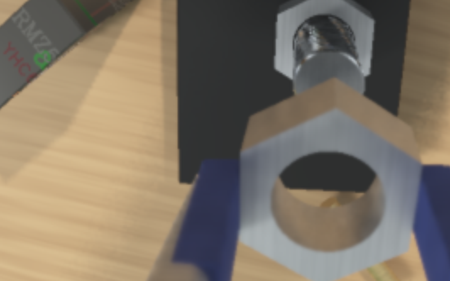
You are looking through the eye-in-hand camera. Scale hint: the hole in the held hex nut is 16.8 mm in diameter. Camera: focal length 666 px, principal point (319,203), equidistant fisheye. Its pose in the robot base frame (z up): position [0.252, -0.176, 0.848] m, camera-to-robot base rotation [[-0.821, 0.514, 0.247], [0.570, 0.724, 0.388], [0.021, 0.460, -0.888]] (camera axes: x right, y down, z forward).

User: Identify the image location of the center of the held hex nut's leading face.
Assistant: (327,162)
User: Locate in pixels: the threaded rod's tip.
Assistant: (328,84)
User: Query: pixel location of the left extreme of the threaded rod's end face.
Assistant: (295,87)
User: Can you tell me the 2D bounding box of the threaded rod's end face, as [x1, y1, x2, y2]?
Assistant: [295, 52, 362, 115]
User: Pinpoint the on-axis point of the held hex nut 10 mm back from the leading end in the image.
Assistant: (328,191)
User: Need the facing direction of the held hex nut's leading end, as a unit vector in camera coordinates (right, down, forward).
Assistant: [0.00, -0.49, 0.87]
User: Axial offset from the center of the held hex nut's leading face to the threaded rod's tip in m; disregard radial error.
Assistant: 0.038 m
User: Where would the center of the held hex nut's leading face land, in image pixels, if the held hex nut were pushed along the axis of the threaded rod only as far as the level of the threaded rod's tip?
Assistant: (321,91)
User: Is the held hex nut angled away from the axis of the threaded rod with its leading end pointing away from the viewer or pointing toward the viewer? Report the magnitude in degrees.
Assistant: Toward, 2°
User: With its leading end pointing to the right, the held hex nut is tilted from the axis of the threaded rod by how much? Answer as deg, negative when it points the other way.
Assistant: 2
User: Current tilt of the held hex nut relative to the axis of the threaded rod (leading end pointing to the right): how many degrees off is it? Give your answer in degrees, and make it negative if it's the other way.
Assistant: 2
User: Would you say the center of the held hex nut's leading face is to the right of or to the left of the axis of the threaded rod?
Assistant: Left
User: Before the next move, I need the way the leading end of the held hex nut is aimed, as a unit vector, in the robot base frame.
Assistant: [-0.04, -0.01, -1.00]
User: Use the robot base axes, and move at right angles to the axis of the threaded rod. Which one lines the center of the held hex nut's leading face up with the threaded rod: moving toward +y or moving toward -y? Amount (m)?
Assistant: 0.000 m
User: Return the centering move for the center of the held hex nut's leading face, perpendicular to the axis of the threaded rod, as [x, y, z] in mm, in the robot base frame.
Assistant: [-2.1, -0.4, 0.0]
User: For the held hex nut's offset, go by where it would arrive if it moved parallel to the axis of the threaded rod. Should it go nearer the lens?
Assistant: Yes
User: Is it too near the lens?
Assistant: No
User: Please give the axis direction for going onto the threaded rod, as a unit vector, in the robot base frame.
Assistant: [0.00, 0.00, -1.00]
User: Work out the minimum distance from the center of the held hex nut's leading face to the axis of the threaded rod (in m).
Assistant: 0.002 m
